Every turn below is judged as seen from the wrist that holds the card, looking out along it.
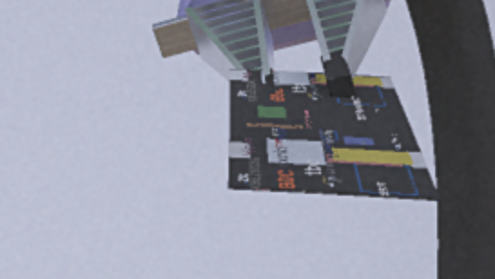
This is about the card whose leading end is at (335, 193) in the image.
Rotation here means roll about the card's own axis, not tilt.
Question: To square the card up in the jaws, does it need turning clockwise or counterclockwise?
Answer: Clockwise

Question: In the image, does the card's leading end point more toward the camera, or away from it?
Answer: Toward

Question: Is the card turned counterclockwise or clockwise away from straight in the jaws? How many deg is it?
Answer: Counterclockwise, 17°
